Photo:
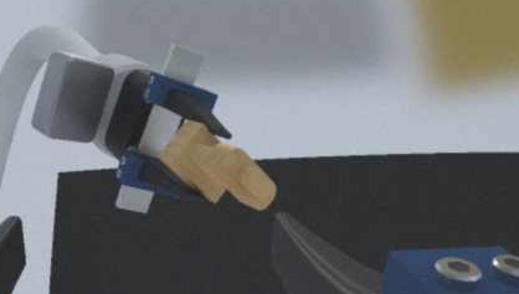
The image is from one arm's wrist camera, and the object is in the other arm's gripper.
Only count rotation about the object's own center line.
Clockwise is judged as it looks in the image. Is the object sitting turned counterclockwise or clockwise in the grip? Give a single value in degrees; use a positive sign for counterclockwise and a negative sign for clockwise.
-25
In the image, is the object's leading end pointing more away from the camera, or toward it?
toward
